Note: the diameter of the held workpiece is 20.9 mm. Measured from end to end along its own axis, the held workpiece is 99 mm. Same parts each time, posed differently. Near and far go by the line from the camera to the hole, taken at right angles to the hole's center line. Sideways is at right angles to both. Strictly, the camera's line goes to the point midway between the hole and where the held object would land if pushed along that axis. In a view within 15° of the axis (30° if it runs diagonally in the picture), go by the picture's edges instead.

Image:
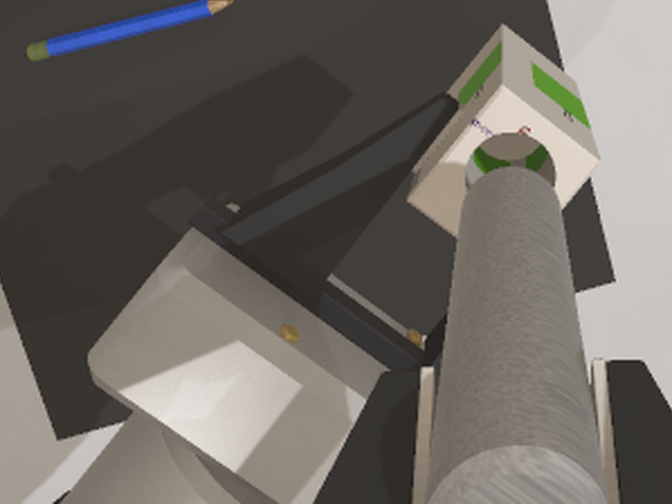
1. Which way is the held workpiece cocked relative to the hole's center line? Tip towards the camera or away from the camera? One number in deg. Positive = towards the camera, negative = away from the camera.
0
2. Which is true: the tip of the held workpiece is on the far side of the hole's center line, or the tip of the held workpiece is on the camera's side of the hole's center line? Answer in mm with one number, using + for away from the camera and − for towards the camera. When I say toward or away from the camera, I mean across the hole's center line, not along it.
0.0
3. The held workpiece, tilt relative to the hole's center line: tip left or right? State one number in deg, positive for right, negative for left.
0
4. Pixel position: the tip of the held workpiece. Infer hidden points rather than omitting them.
(511, 211)
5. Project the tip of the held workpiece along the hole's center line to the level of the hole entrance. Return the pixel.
(510, 176)
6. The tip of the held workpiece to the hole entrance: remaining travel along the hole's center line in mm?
22.4 mm

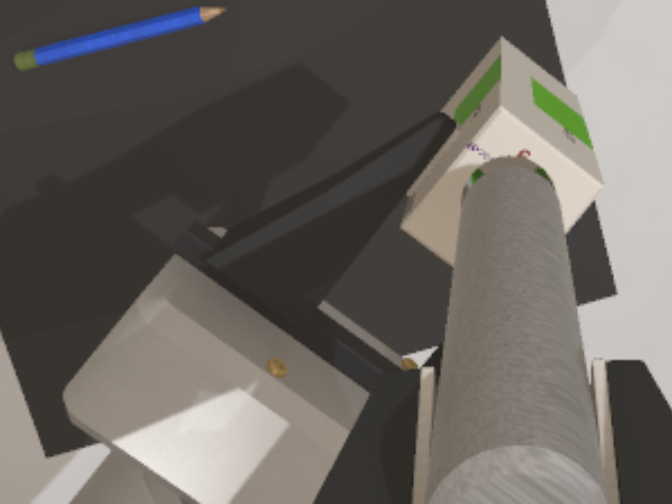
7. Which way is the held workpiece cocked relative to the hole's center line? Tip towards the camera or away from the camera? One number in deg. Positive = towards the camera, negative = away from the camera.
0
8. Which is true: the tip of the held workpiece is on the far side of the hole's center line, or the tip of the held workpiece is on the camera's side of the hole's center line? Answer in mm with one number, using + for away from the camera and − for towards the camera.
-2.1
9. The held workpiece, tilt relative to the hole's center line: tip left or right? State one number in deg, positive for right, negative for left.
0
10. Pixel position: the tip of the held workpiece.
(511, 211)
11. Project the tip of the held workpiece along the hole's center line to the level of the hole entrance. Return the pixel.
(510, 193)
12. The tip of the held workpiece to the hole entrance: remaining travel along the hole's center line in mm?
11.2 mm

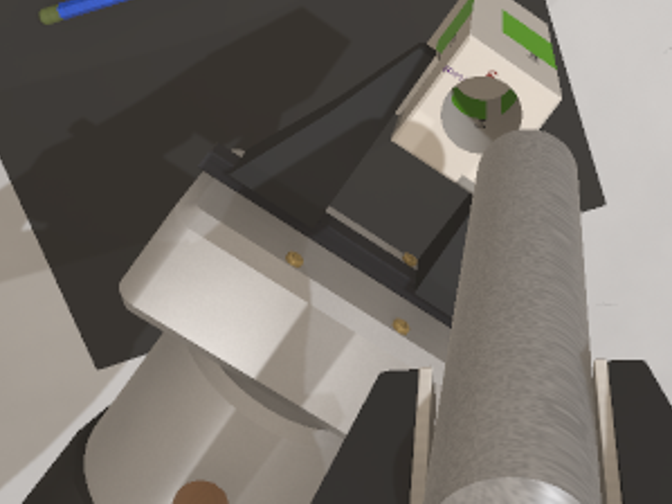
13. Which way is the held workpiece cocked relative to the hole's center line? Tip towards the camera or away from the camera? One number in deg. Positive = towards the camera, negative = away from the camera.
3
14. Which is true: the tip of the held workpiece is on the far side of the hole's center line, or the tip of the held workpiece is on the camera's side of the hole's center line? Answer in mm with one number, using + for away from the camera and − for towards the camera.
-5.1
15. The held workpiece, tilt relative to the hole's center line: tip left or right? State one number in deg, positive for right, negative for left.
3
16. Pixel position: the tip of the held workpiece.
(527, 172)
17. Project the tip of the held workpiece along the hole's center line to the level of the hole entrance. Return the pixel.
(522, 95)
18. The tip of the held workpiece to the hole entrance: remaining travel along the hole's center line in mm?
51.5 mm

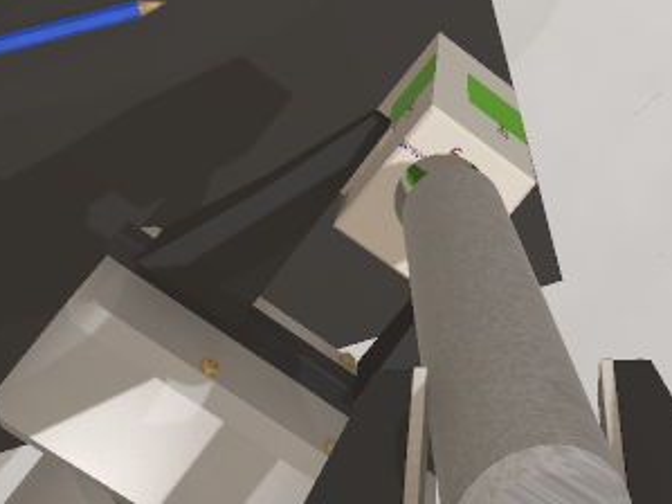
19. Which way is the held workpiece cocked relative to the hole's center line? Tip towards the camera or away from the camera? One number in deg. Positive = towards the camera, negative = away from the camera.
-1
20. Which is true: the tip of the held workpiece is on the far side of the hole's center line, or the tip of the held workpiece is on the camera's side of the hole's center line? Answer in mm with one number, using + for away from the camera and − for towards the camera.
-3.6
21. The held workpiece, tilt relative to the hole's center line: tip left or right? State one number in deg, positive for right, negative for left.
-6
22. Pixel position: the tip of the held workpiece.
(452, 211)
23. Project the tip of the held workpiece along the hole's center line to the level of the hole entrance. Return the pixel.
(452, 184)
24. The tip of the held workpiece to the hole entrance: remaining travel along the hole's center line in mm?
16.2 mm

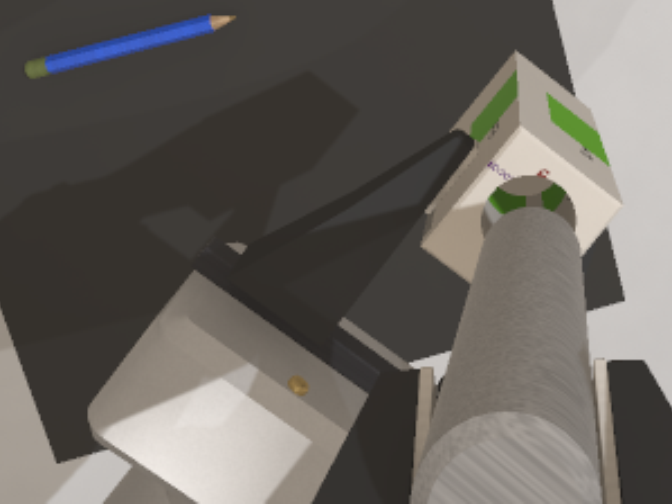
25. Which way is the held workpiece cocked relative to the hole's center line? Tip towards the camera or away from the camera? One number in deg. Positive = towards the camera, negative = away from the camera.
-8
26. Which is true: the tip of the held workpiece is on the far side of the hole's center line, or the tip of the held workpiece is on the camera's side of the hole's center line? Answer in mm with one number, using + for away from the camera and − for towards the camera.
2.1
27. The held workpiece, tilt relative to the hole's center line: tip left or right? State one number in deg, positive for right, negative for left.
3
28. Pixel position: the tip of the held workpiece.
(531, 254)
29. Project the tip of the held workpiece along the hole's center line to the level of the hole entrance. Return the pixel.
(529, 230)
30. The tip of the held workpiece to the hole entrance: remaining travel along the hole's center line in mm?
13.0 mm

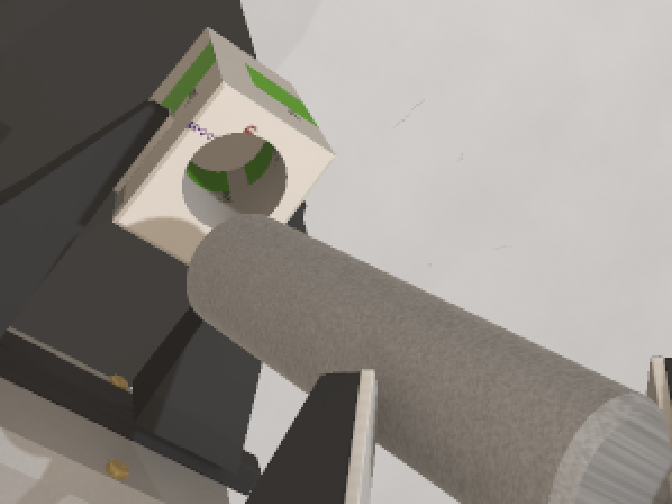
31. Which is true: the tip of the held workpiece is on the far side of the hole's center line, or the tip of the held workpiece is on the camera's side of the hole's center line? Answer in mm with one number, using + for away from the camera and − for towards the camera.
8.1
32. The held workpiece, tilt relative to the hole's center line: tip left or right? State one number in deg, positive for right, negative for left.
-22
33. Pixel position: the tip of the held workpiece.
(236, 266)
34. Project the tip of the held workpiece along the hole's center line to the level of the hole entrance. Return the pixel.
(228, 221)
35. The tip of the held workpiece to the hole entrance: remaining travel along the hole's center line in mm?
26.1 mm

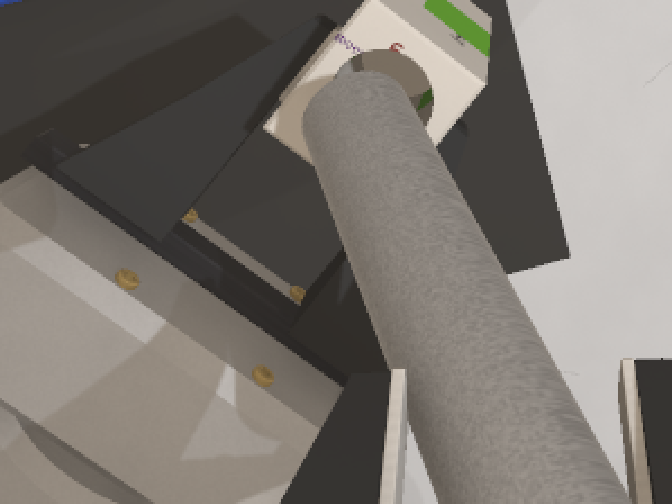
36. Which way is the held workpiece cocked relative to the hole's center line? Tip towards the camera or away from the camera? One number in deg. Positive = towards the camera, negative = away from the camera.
7
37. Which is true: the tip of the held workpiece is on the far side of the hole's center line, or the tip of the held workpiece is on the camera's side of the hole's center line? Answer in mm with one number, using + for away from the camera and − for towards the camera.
2.4
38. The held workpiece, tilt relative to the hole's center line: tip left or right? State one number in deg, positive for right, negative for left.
-30
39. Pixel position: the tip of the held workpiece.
(353, 111)
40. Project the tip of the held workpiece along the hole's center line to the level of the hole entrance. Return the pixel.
(359, 102)
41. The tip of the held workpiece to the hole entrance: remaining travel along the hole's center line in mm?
7.2 mm

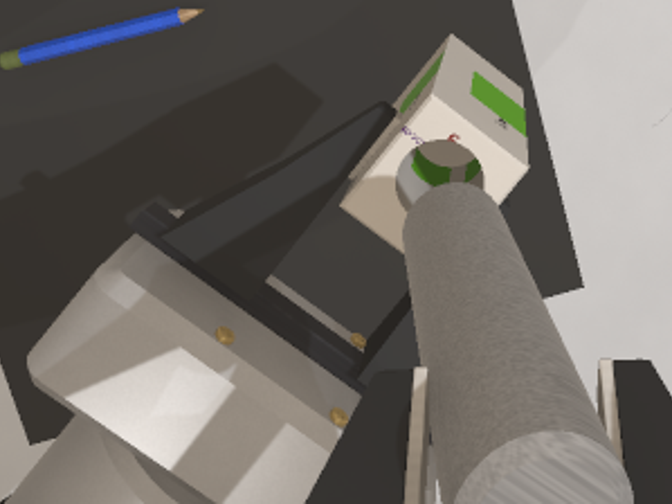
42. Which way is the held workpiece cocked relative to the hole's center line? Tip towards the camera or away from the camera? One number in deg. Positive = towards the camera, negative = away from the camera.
-4
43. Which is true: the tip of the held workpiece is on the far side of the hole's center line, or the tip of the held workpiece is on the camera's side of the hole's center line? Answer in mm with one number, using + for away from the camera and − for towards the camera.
-1.3
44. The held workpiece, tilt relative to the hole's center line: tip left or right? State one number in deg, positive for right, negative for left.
-8
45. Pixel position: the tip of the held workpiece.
(452, 229)
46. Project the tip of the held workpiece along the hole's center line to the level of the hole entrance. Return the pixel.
(459, 180)
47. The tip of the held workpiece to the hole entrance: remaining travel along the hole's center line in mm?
31.0 mm
